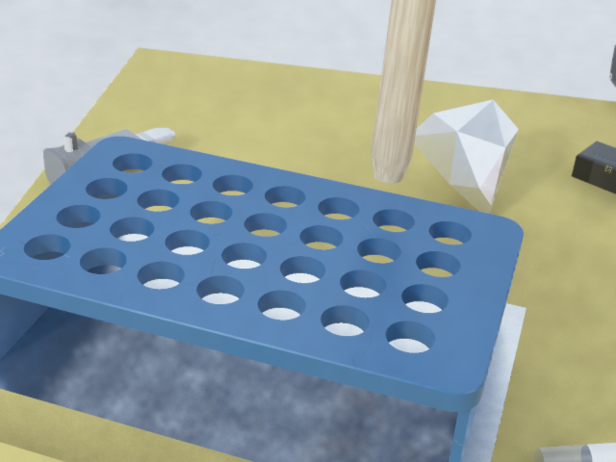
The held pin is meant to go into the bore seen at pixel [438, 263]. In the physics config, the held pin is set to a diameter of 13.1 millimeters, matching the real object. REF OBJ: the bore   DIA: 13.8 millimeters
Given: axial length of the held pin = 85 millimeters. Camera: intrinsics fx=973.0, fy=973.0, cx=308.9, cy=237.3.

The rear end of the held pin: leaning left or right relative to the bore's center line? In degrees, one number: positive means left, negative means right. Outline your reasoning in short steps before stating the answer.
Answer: Lower end at (388, 177)
50 mm back along its center line: (410, 23)
If it were straight, that would be at (405, 30)
The difference has a component of 3.5 px right
At about 3.38 px/mm, that's 3.5 / 3.38 = 1.0 mm
Its rear end leans asin(1.0 / 50) = 1° that way, so its lower end points left
So: -1
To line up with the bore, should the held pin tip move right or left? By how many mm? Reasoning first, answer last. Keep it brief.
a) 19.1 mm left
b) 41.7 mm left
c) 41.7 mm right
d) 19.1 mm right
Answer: Lower end at (388, 177), bore at (438, 263)
Gap along the axis ≈ 13.2 mm
Pushed straight in, it lands at (384, 212)
Its miss has a component of 60.5 px left
Scale that way ≈ 3.17 px/mm
Offset = 60.5 / 3.17 = 19.1 mm
So: d
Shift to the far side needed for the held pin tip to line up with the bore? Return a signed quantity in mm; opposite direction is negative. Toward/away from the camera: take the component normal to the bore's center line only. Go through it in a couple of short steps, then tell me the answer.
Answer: Lower end at (388, 177), bore at (438, 263)
Gap along the axis ≈ 13.2 mm
Pushed straight in, it lands at (384, 212)
Its miss has a component of 43.6 px to the far side
Scale that way ≈ 1.71 px/mm
Offset = 43.6 / 1.71 = 25.5 mm
So: -25.5
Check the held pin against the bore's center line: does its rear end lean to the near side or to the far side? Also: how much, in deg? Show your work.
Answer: If it were straight, the held pin would be seen about 60° from end-on
It's seen about 68° from end-on
Its rear end leans 68 - 60 = 8° to the far side, so its lower end points to the near side
So: 8° to the far side
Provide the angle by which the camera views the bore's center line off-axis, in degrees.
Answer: 56
